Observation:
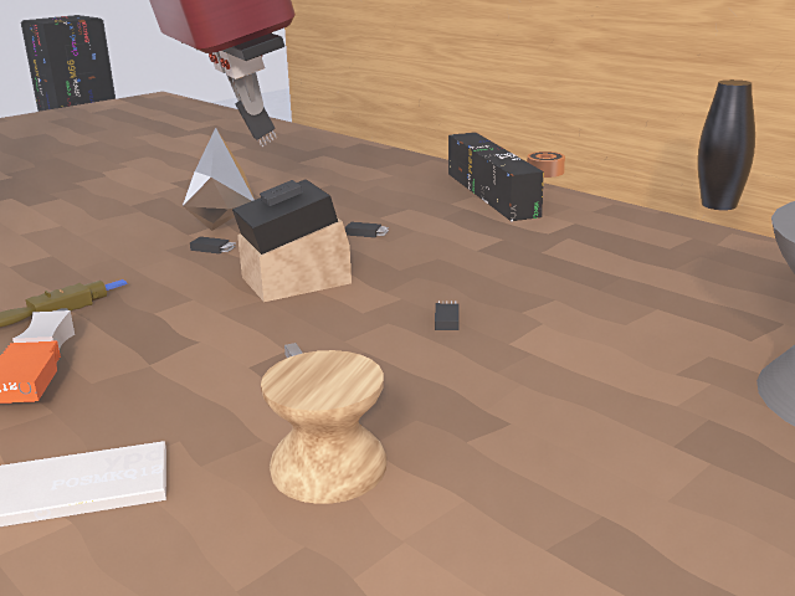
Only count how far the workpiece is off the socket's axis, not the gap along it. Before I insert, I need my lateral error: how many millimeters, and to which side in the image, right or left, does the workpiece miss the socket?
2.9 mm, right
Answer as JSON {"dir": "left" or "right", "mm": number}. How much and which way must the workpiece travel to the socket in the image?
{"dir": "left", "mm": 2.9}
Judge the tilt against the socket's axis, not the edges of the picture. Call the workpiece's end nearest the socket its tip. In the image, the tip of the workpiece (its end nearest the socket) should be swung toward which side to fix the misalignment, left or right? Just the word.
left
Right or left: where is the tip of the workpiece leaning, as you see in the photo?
right
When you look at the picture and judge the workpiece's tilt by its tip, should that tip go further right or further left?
The tip should go further left.
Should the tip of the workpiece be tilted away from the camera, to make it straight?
No
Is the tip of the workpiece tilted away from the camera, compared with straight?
Yes
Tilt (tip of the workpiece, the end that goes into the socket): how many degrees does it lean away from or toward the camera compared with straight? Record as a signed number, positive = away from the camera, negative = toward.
7°
